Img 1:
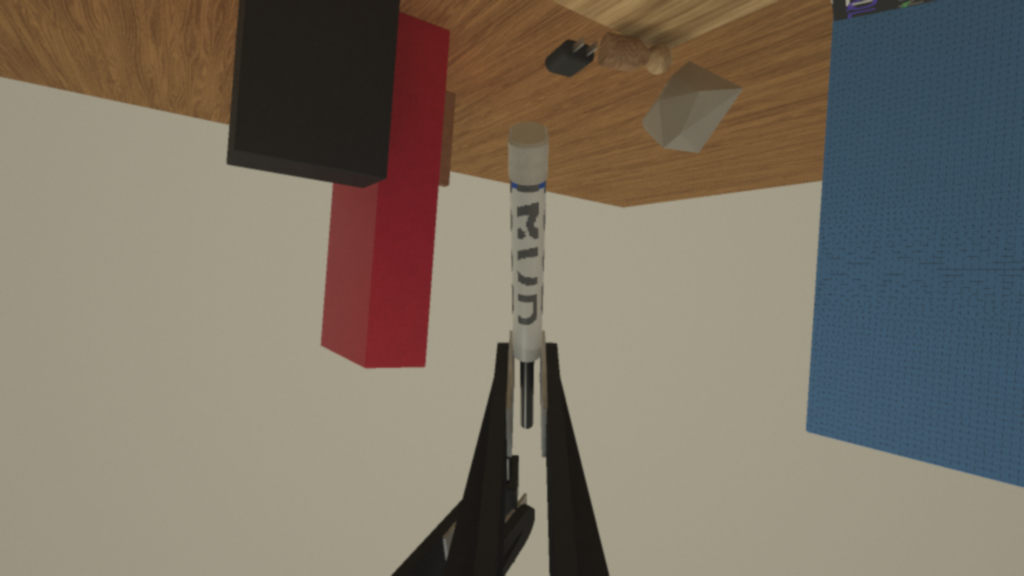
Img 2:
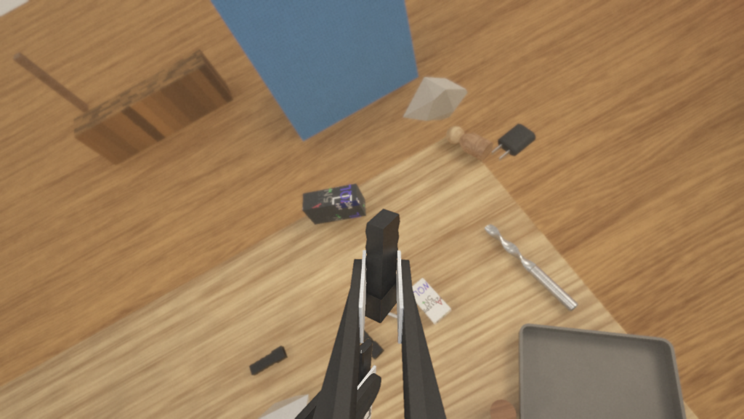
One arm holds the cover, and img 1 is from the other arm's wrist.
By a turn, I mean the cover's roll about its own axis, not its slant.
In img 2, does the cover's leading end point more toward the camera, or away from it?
Away

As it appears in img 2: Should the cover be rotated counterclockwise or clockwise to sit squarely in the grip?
Counterclockwise
